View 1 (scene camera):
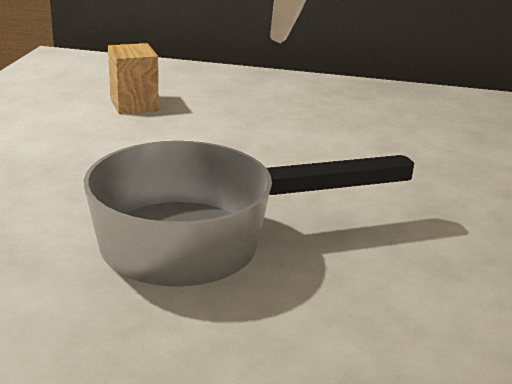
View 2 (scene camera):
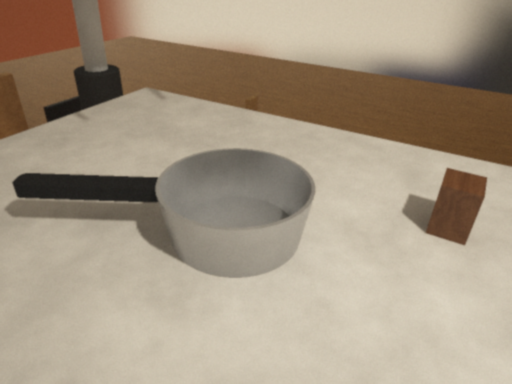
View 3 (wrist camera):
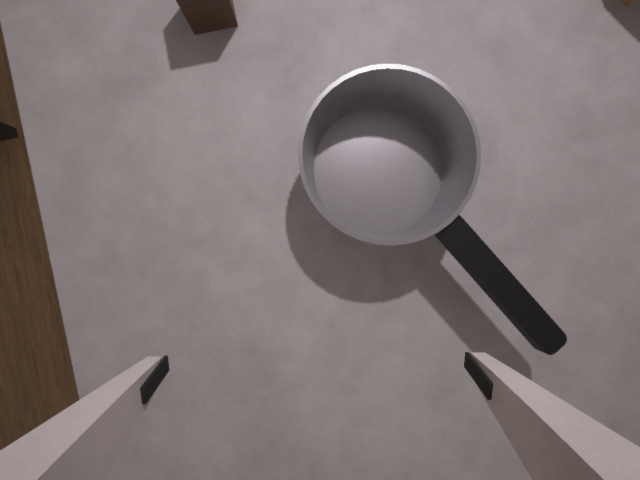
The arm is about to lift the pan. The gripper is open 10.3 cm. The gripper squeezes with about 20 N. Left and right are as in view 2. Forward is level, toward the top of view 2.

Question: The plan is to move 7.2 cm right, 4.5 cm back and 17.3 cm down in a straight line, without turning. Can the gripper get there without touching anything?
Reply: Yes
